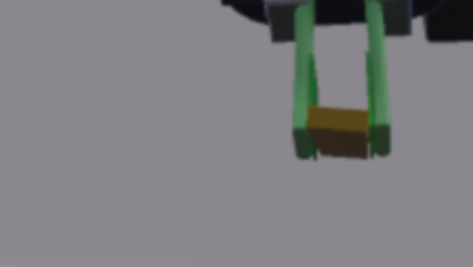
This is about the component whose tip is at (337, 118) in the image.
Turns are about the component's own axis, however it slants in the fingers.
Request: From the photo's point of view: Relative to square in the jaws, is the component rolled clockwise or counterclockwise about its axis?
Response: clockwise

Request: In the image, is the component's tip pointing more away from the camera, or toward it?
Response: toward
